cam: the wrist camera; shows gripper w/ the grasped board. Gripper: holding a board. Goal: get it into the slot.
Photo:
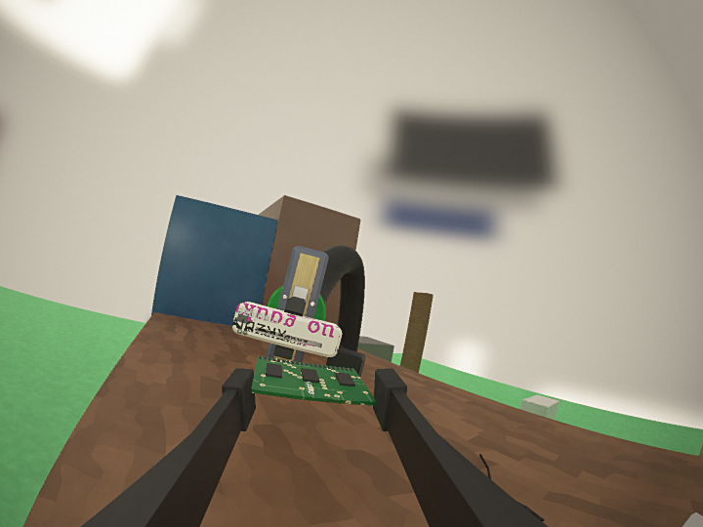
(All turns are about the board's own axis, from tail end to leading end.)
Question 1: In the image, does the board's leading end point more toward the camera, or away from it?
away

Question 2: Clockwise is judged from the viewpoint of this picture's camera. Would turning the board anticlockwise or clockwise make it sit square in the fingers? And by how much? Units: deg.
anticlockwise, 10°

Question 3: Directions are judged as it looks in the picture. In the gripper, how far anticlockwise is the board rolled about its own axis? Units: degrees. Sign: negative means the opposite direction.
-10

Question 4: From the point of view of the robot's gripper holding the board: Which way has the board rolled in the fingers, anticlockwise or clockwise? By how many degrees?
clockwise, 10°
